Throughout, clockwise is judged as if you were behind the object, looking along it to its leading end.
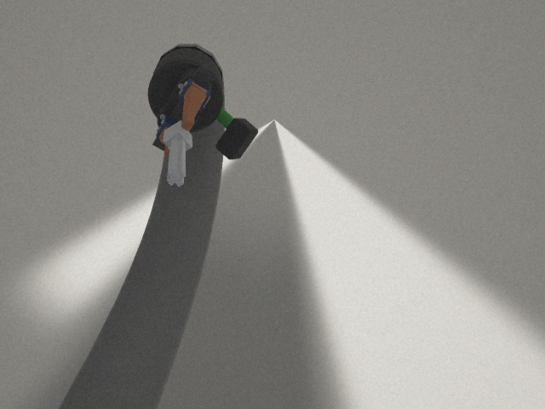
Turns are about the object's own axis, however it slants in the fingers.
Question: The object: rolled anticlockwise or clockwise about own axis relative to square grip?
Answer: anticlockwise
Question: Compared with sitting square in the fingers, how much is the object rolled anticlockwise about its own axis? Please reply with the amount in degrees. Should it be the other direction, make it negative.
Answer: 25.8
